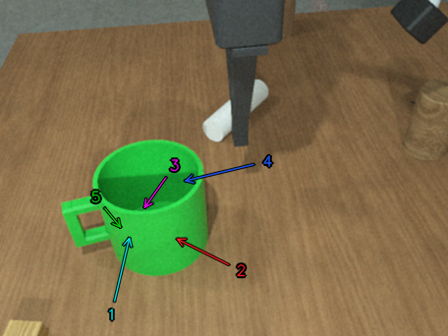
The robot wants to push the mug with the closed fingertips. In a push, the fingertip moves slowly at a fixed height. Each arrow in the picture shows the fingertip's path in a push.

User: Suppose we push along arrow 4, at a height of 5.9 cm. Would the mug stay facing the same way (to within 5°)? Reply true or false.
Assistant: true
